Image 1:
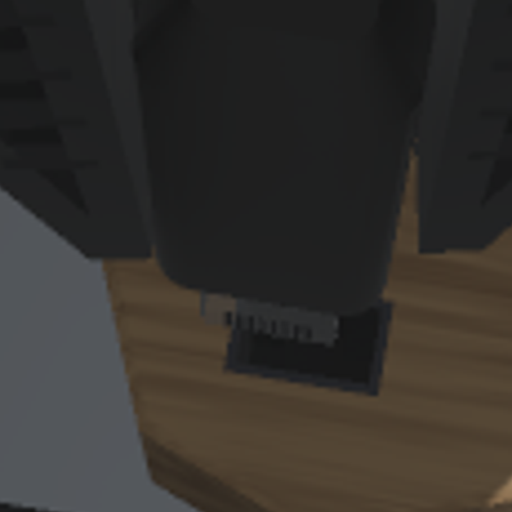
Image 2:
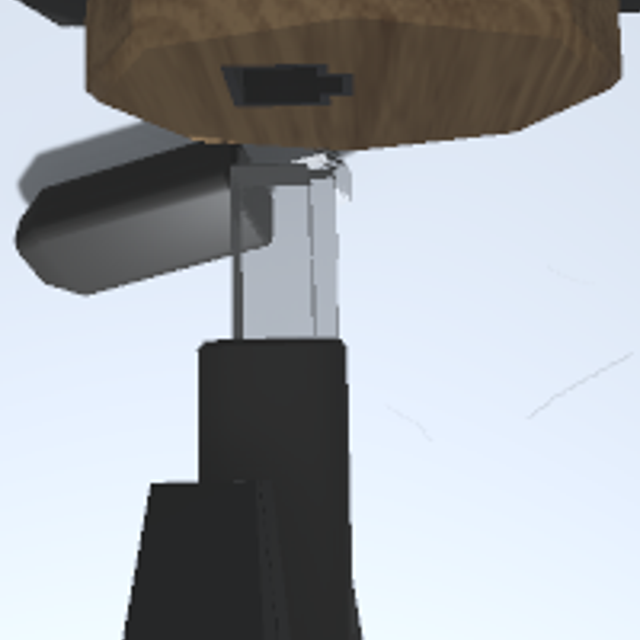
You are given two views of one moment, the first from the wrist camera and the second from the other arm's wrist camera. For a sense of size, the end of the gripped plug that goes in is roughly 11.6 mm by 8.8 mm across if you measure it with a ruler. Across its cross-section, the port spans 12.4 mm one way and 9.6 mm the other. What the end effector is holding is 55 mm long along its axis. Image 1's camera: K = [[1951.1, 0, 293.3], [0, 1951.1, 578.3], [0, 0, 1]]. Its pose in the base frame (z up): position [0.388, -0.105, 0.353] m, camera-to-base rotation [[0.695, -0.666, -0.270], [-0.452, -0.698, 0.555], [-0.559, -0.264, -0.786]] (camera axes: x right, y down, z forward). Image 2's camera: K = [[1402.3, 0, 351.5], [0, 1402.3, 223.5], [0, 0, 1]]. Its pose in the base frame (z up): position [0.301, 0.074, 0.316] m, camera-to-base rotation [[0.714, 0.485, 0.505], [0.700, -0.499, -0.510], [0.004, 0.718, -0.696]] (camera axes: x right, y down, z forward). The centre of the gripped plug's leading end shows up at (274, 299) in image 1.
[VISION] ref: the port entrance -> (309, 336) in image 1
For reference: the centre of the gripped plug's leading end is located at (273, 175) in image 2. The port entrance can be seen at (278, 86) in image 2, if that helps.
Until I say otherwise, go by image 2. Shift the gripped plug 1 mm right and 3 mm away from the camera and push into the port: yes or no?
Yes. It's already straight, so go ahead.
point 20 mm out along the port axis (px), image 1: (311, 252)
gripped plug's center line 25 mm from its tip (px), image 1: (279, 181)
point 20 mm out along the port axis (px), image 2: (281, 302)
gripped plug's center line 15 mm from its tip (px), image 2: (275, 344)
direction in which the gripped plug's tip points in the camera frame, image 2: [-0.02, -0.99, 0.14]
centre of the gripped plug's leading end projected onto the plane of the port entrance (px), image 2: (271, 77)
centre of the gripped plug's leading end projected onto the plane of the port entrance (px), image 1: (275, 334)
